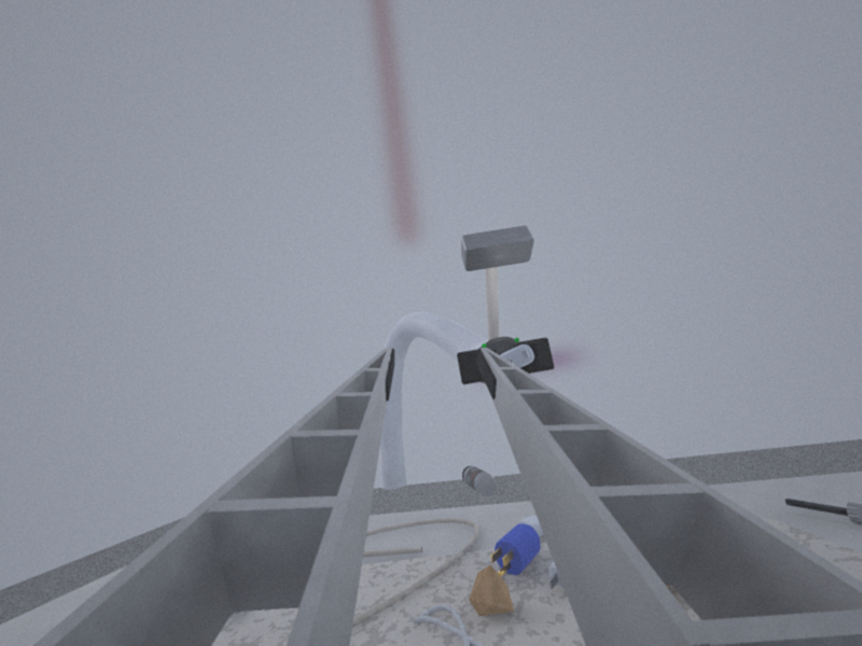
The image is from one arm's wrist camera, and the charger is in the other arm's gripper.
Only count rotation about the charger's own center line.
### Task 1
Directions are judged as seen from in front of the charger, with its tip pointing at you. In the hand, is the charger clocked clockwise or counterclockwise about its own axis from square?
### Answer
counterclockwise
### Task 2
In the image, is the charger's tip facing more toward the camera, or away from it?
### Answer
toward
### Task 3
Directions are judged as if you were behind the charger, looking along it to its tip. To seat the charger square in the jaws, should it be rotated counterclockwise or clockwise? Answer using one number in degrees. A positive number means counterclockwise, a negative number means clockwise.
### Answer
15
